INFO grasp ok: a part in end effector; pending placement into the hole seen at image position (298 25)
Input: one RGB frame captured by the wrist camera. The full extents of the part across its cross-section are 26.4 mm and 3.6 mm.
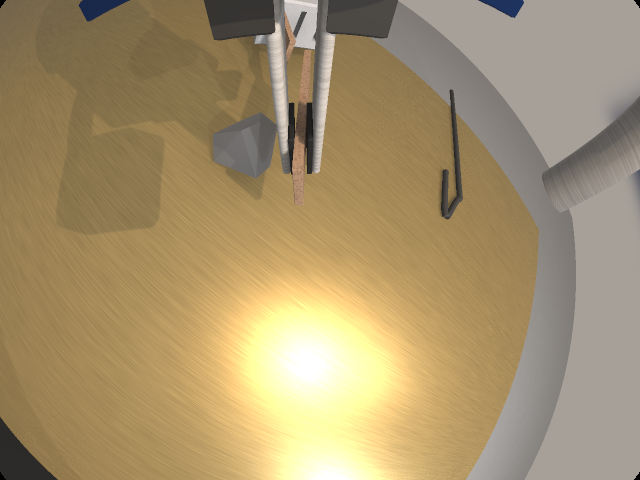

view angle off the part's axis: 32°
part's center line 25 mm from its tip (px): [305, 92]
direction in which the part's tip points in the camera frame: [0.01, -0.95, 0.32]
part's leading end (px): [307, 68]
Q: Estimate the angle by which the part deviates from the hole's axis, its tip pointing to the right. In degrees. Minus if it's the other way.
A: 11
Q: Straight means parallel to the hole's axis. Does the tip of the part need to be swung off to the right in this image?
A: No.
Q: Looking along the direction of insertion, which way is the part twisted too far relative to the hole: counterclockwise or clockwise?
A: counterclockwise
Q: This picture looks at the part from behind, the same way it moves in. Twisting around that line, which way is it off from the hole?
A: Counterclockwise.
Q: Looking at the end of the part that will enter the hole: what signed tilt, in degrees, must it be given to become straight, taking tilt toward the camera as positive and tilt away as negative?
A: 12°
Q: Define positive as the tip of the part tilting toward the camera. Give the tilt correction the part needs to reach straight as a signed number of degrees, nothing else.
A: 12
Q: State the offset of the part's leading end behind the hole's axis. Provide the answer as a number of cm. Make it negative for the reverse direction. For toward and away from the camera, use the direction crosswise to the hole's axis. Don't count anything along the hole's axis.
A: -0.91
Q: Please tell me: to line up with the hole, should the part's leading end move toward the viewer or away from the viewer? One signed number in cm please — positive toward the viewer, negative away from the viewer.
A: -0.91
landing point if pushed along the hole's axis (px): [289, 18]
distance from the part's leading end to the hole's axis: 1.02 cm
